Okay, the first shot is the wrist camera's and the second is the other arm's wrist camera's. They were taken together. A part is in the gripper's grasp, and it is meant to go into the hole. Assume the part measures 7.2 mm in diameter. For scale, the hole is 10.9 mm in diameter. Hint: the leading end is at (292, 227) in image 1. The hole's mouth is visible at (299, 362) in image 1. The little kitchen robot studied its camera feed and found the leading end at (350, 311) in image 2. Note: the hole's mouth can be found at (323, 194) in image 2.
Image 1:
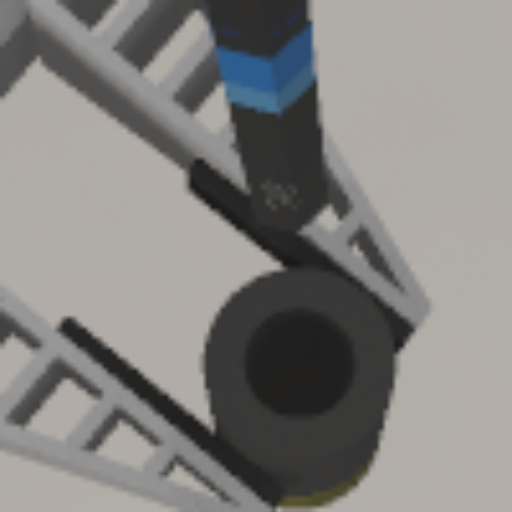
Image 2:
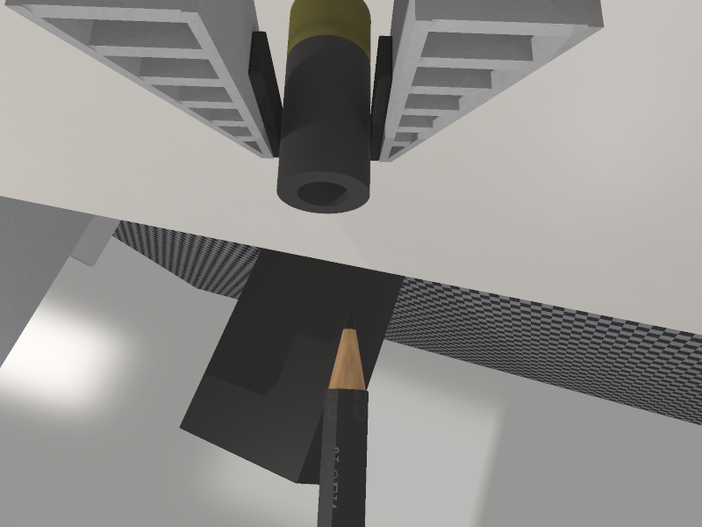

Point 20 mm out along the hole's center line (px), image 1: (300, 326)
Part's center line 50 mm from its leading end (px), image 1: (267, 74)
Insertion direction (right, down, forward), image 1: [-0.01, 0.24, 0.97]
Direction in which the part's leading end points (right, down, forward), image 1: [0.03, 0.24, 0.97]
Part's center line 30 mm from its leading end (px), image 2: (342, 504)
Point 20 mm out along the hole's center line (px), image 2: (319, 290)
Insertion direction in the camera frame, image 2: [0.02, -0.95, 0.30]
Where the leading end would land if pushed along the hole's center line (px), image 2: (352, 182)
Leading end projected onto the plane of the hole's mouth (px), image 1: (292, 281)
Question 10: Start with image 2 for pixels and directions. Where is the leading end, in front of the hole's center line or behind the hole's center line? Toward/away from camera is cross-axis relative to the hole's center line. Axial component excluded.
In front
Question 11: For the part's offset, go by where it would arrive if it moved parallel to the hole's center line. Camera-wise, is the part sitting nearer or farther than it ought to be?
nearer
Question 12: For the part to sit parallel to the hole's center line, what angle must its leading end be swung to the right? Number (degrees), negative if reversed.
-1
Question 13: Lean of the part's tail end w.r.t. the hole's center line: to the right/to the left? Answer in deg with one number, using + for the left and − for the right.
1
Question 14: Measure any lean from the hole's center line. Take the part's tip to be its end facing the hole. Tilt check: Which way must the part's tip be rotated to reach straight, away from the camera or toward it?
The tip must be rotated 2° toward the camera.
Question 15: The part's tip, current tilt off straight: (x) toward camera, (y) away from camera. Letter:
y
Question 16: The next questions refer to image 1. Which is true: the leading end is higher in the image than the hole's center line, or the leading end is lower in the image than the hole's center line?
Higher
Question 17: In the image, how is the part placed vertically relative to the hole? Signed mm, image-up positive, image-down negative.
+8.0 mm
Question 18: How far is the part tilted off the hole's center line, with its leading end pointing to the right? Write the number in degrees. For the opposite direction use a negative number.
2
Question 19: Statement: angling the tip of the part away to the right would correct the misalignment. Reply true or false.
false
